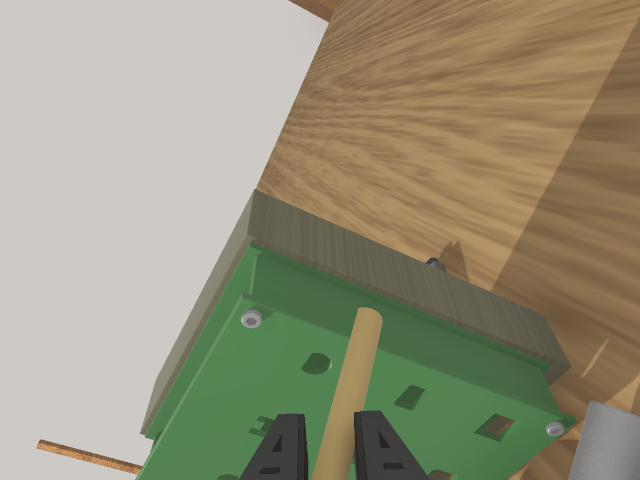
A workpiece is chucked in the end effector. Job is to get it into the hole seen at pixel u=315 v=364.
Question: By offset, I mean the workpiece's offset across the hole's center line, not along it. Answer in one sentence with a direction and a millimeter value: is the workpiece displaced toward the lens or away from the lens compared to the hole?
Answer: It is displaced 25.6 mm toward the lens.
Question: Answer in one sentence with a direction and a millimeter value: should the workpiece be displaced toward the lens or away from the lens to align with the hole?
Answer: It should be displaced 25.6 mm away from the lens.
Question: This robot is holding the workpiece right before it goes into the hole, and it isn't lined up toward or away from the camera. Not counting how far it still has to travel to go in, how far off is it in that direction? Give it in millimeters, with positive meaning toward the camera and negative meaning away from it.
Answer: +25.6 mm
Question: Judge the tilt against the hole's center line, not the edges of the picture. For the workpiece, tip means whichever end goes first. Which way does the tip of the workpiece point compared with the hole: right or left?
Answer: Right
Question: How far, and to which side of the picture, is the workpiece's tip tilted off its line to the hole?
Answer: 16° to the right
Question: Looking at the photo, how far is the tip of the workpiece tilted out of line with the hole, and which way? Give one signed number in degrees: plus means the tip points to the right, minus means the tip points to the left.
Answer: 16°
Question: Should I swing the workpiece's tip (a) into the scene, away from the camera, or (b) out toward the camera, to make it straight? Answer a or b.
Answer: a
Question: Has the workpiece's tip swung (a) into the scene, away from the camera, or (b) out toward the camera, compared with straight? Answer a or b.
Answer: b
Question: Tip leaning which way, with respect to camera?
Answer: Toward the camera.
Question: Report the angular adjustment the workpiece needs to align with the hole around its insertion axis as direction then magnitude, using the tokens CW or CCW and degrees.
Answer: CW 30
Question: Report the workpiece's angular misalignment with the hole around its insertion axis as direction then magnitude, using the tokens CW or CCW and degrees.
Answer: CCW 30
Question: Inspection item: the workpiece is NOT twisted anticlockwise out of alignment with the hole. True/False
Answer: False
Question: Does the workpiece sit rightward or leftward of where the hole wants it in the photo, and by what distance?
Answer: Rightward, 15.6 mm
